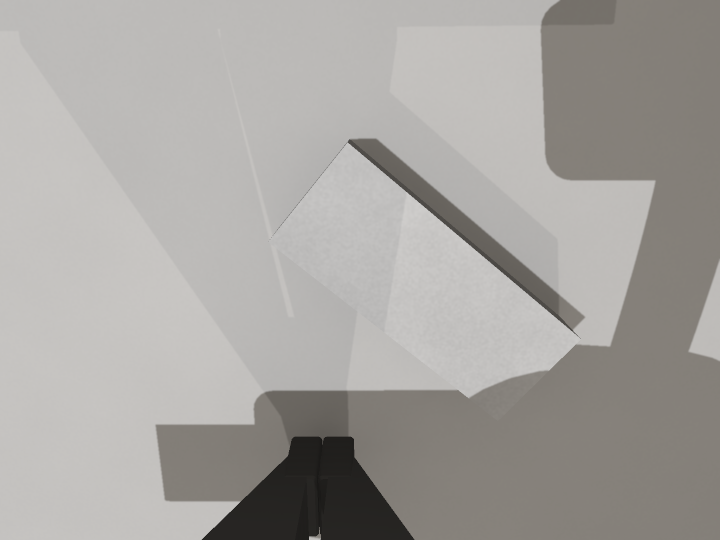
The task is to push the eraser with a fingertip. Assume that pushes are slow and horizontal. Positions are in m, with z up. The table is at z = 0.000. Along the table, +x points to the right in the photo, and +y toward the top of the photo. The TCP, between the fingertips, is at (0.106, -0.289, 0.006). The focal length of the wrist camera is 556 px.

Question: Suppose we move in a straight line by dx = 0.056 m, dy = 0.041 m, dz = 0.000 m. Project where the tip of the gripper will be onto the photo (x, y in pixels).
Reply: (591, 294)

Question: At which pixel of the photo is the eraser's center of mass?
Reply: (424, 281)

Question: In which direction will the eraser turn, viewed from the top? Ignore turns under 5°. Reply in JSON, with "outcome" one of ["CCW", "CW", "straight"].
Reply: {"outcome": "CCW"}
